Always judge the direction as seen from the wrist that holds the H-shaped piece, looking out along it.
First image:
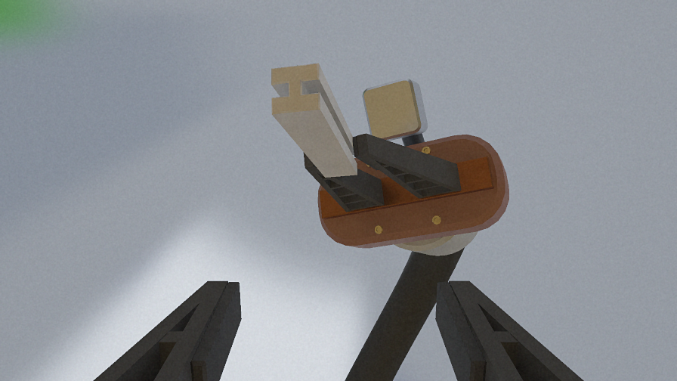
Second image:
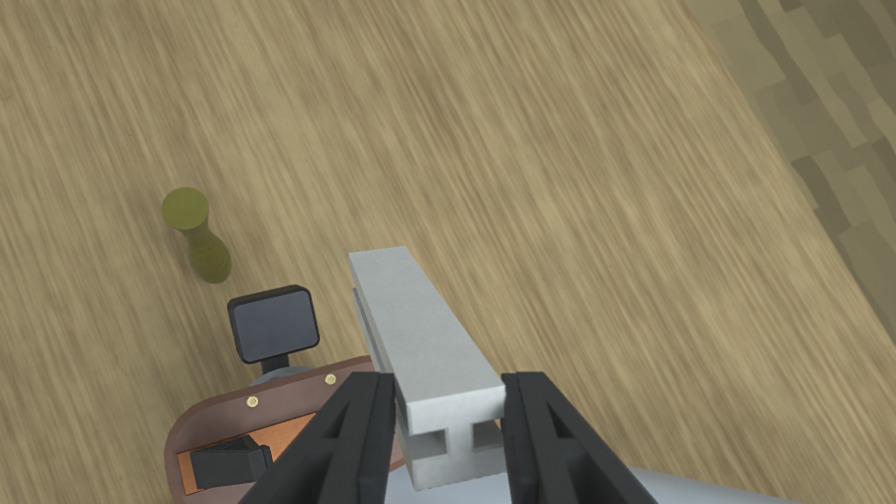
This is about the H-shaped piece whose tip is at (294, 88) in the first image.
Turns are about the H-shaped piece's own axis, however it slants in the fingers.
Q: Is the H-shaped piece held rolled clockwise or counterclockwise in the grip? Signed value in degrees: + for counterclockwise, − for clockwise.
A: 4
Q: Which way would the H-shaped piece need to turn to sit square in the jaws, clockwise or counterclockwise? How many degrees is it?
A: Clockwise, 4°
